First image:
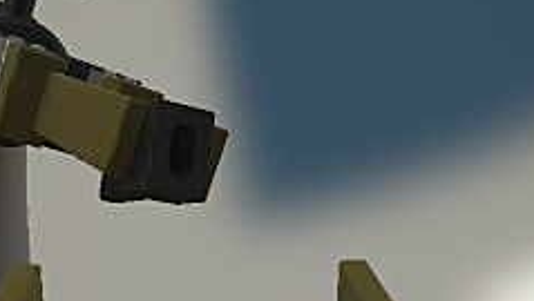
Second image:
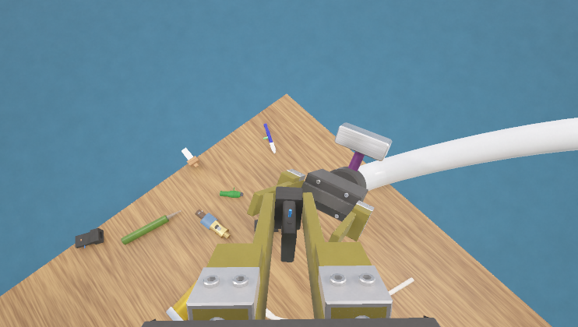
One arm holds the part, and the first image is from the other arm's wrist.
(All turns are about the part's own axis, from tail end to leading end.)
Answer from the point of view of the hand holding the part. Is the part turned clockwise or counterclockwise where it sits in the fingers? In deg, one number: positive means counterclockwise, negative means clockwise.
-5
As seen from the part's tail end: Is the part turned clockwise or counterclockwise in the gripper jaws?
clockwise
